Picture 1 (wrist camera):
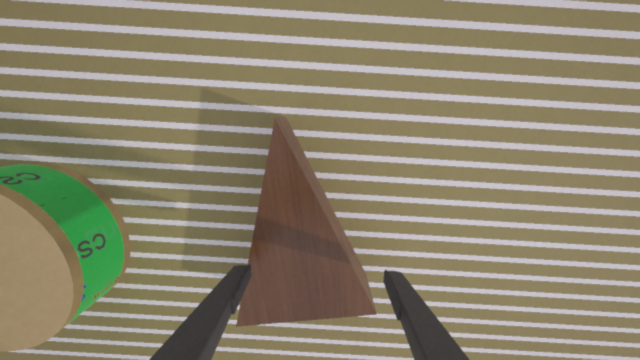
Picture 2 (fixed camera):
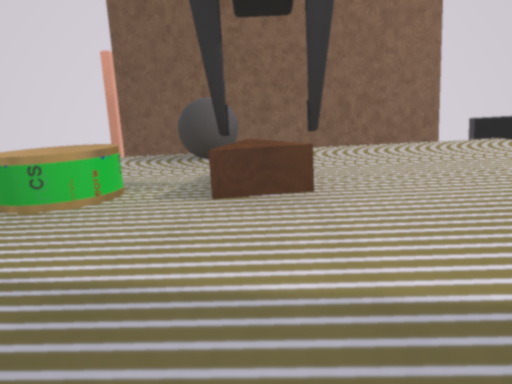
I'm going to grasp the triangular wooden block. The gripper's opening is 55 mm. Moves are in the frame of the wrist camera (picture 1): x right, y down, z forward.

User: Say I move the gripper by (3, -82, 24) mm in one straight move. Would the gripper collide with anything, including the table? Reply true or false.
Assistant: true

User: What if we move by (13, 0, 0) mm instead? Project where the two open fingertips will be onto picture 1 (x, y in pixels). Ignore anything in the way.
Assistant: (281, 270) and (414, 275)

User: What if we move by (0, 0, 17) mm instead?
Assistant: (260, 257) and (374, 262)

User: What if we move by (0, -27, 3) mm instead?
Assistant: (253, 203) and (382, 208)
